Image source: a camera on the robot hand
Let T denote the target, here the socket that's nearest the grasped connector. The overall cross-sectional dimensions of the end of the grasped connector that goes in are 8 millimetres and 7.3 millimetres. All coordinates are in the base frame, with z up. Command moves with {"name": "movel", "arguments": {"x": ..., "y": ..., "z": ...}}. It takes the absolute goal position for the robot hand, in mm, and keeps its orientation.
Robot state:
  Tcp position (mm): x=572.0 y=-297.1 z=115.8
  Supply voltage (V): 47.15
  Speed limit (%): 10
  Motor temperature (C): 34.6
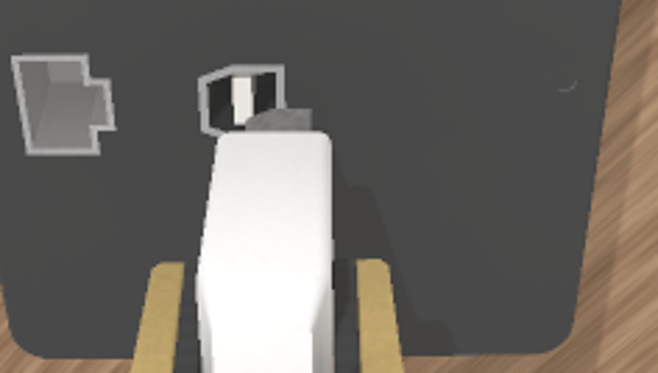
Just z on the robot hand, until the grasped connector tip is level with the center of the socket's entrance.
{"name": "movel", "arguments": {"x": 572.0, "y": -297.1, "z": 109.3}}
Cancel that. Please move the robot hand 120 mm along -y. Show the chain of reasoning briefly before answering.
Now at x=572.0 y=-297.1 z=115.8
Move by x=0.0 y=-120.0 z=0.0
x: 572.0 + 0.0 = 572.0
y: -297.1 - 120.0 = -417.1
z: 115.8 + 0.0 = 115.8
Answer: {"name": "movel", "arguments": {"x": 572.0, "y": -417.1, "z": 115.8}}
